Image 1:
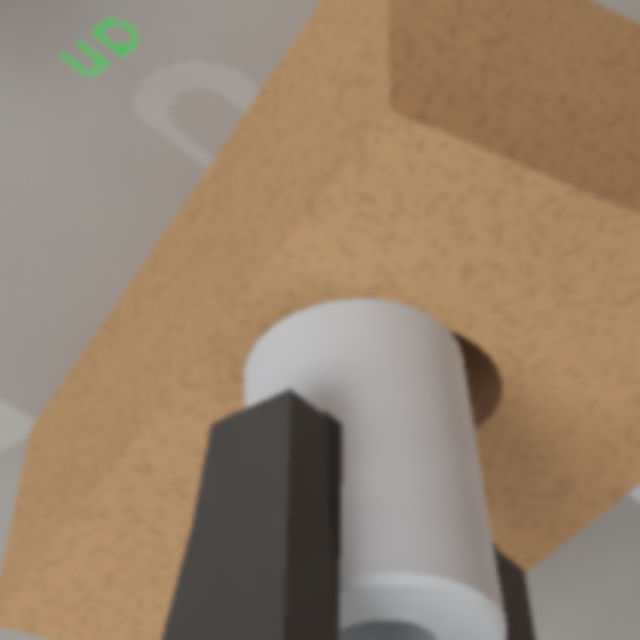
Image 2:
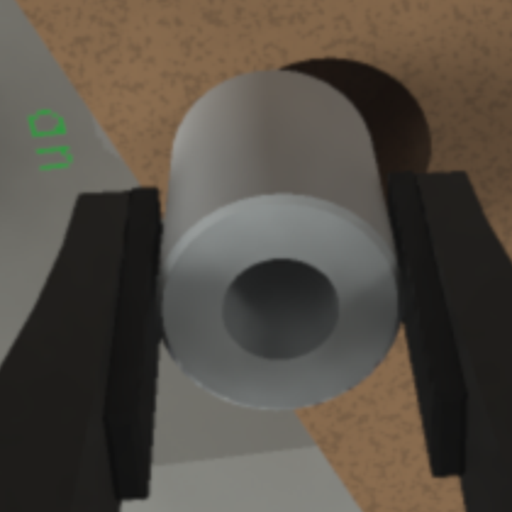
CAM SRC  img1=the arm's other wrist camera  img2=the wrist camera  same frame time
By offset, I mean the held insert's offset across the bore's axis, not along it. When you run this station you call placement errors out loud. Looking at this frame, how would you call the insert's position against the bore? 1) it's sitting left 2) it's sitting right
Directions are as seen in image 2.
1
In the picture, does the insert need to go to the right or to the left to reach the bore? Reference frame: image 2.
It needs to go to the right.
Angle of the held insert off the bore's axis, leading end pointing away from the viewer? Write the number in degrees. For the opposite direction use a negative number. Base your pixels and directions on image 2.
5.7
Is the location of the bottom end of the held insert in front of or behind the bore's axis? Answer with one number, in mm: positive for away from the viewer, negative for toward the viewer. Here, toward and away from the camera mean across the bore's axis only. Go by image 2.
0
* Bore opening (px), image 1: (390, 391)
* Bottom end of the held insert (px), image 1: (354, 374)
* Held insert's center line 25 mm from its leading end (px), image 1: (376, 631)
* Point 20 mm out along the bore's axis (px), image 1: (391, 594)
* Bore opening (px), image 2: (325, 153)
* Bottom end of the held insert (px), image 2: (273, 164)
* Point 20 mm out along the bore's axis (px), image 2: (341, 274)
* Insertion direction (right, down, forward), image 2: [-0.08, -0.49, 0.87]
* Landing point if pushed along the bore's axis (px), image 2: (272, 158)
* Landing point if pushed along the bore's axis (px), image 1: (354, 364)
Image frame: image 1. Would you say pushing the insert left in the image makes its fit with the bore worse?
Yes
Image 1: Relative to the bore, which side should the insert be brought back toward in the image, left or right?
Right
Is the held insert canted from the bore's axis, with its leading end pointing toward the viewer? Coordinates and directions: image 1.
No
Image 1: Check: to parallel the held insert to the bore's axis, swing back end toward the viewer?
No
